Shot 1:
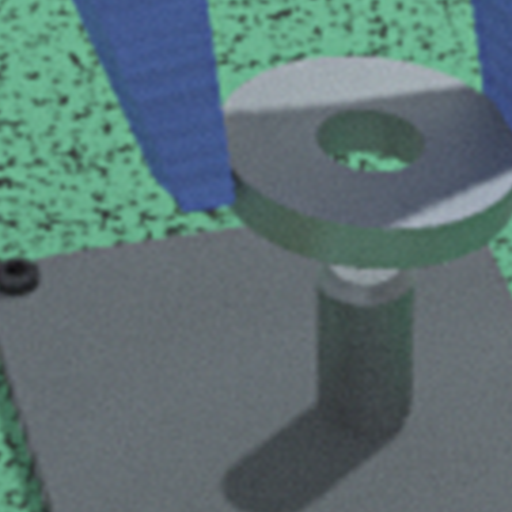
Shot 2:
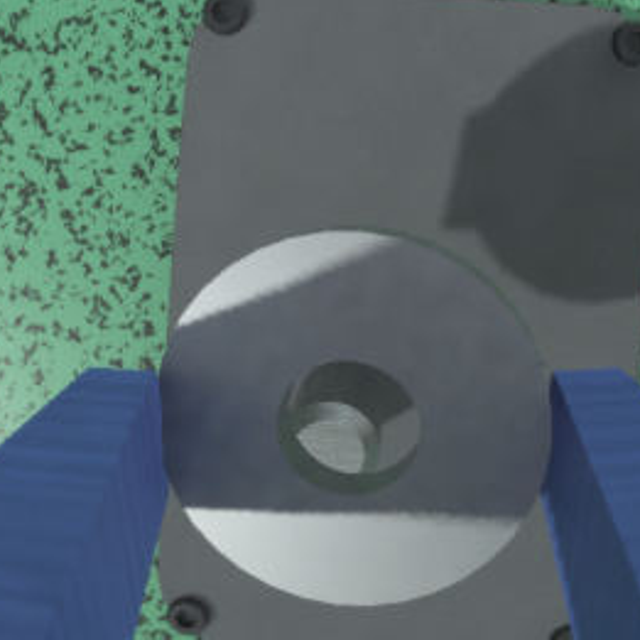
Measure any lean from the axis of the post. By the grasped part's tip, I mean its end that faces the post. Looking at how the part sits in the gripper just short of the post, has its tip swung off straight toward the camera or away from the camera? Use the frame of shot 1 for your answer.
Its tip has swung 2.2° toward the camera.
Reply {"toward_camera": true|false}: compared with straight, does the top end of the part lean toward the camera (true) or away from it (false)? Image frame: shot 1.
{"toward_camera": false}
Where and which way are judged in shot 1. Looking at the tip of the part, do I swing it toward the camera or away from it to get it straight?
Away
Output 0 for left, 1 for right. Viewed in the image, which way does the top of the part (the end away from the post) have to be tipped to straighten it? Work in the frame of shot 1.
0
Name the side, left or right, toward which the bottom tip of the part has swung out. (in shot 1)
left
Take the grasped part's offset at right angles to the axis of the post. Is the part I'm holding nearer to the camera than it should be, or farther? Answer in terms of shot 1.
It's nearer than it should be.
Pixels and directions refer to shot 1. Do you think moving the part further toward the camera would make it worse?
Yes
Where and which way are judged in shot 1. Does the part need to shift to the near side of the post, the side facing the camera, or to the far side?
far
